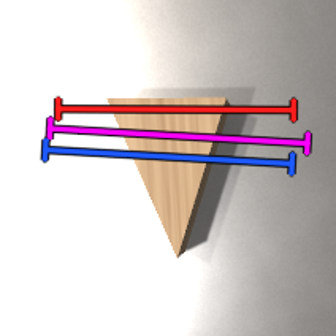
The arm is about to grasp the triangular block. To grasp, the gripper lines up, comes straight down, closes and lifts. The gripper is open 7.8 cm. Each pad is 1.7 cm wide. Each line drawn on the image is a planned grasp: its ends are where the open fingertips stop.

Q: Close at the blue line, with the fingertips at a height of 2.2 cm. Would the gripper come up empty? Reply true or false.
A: true
